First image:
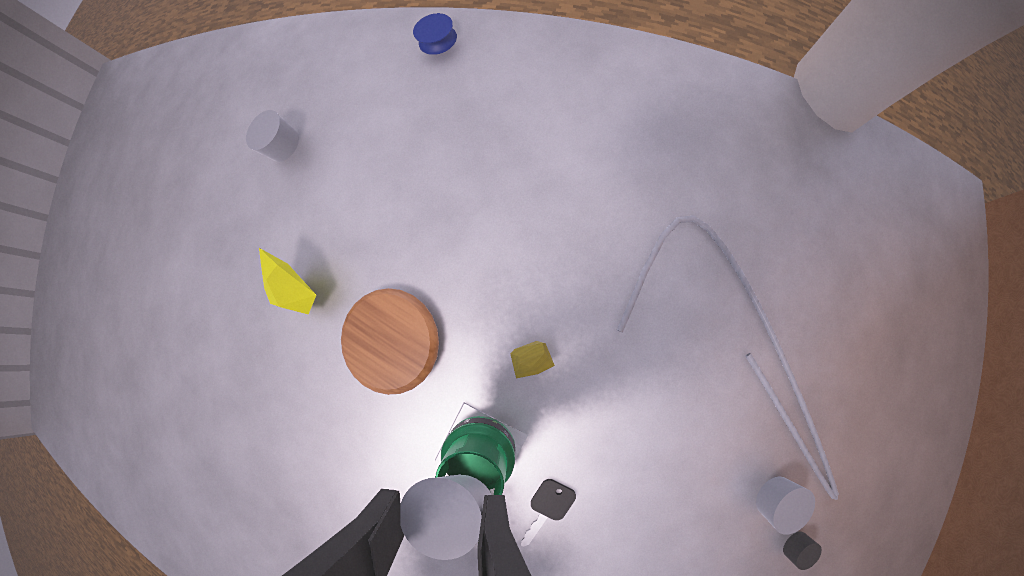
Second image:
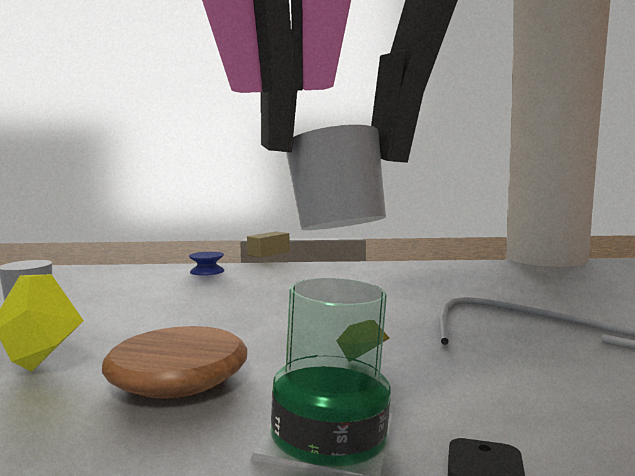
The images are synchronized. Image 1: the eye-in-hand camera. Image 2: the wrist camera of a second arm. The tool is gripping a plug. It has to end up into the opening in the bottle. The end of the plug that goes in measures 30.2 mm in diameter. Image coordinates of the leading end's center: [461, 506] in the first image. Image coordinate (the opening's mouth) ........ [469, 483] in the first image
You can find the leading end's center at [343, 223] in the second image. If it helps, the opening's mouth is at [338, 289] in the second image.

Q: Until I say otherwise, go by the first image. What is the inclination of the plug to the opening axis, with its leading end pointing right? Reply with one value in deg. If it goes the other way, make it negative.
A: 12
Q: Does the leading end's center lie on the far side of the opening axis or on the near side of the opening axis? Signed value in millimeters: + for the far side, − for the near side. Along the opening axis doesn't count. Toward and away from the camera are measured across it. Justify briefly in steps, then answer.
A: The first image: leading end at [461, 506], opening at [469, 483]
The second image: leading end at [343, 223], opening at [338, 289]
Let g be the gap along the axis, d the offset away from the first image's camera, and s the offset to the right in the first image
s ≈ 0.4 mm
In the first image it looks 10.9 mm out along the axis: 0.42 g + 0.91 d = 10.9
In the second image it looks 22.1 mm out along the axis: 0.96 g - 0.27 d - 0.01 s = 22.1
Solving: g = 23.4 mm, d = 1.2 mm
=> 1.2
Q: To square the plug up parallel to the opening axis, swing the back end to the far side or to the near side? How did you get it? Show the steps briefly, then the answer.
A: Leading end at [461, 506]
20 mm back along its center line: [446, 515]
If it were straight, that would be at [454, 528]
The difference has a component of 9.2 px to the near side
At about 2.14 px/mm, that's 9.2 / 2.14 = 4.3 mm
Its back end leans asin(4.3 / 20) = 12° that way, so its leading end points to the far side
=> far side
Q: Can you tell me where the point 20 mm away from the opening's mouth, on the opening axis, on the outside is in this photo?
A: [463, 500]
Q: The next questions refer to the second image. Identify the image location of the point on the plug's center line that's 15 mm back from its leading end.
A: [337, 179]
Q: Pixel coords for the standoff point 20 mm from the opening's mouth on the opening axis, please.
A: [341, 232]
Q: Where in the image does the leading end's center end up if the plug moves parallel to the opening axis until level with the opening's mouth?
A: [338, 290]
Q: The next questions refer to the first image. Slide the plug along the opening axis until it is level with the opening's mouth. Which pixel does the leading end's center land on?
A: [469, 485]
